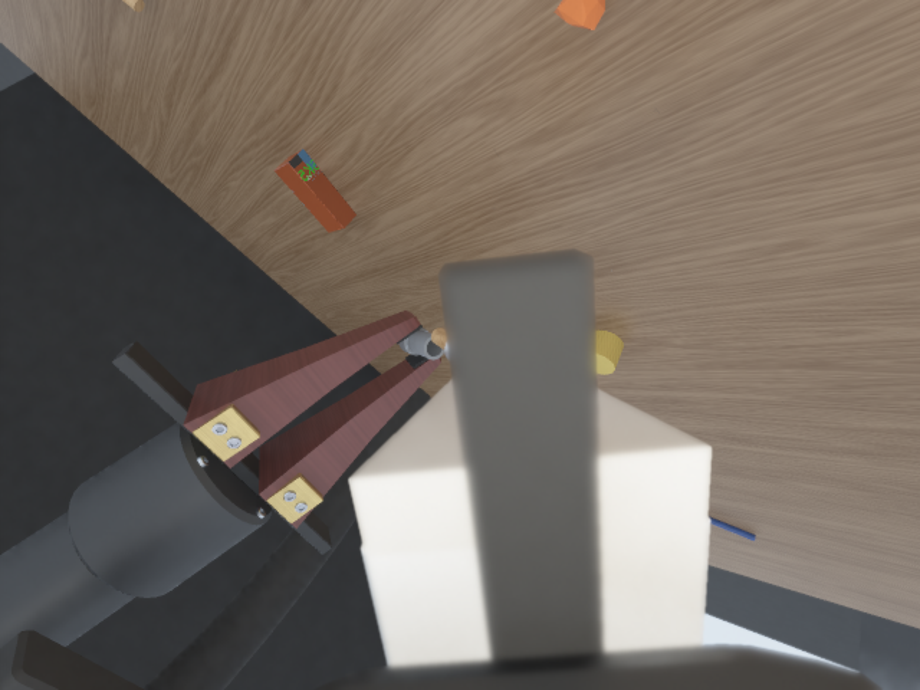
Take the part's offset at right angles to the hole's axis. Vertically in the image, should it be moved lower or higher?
Lower
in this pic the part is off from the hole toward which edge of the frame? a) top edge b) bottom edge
a
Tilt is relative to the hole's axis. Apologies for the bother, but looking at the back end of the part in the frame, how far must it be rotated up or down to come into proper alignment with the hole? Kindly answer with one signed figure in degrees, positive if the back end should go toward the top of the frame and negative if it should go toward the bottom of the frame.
+10°
